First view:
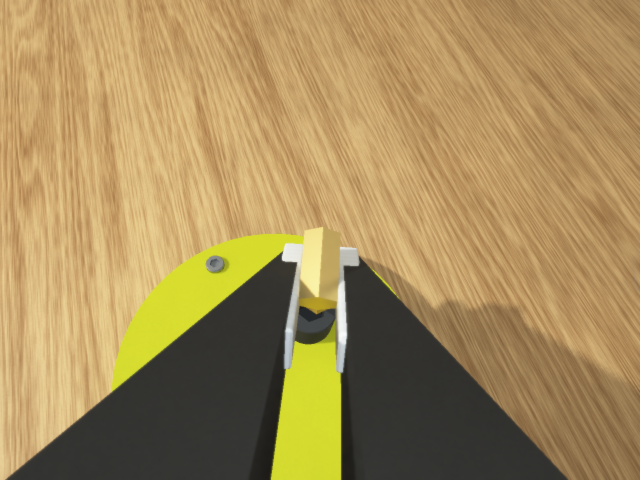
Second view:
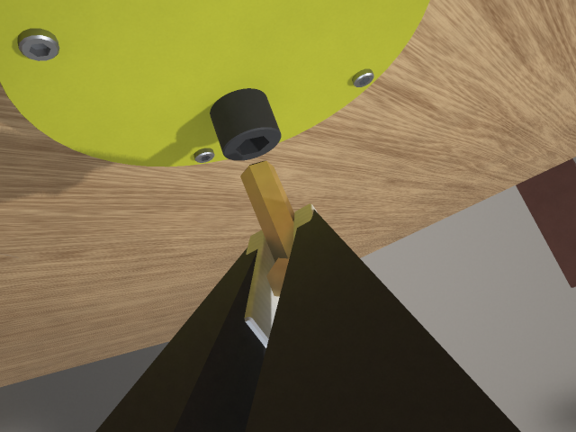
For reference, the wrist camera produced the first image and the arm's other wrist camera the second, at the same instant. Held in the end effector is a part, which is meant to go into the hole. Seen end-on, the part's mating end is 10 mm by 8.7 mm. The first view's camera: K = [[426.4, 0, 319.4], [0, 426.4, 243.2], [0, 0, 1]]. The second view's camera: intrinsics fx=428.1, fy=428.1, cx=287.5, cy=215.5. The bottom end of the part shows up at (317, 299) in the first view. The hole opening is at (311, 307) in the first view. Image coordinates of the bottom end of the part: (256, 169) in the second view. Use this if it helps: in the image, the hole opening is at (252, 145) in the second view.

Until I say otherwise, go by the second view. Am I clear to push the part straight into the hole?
Not yet. Tilt the part's back end 3° left and 5° to the far side, pivoting on its tip. Twist it 4° clockwise, as seen from its back end. Move the part 1.3 mm right and 0.6 mm to the near side. Then guide it straight in.
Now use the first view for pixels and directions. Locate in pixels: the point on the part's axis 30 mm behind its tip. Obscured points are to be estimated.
(320, 262)
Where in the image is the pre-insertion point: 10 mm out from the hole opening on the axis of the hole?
(314, 295)
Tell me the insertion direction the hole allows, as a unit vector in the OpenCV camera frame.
[-0.11, 0.48, 0.87]
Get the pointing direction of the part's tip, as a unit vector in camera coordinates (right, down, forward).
[-0.03, 0.42, 0.91]
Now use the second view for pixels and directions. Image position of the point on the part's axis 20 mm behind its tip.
(282, 232)
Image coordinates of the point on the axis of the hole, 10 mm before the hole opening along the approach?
(264, 176)
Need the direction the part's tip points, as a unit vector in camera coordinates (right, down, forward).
[-0.37, -0.86, 0.35]
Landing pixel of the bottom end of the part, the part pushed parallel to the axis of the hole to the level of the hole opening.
(248, 148)
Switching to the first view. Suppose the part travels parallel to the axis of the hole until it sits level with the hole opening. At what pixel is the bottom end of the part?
(315, 307)
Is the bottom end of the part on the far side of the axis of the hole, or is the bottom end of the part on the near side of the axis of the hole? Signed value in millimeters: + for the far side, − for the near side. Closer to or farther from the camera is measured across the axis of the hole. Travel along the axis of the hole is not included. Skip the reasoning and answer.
0.4
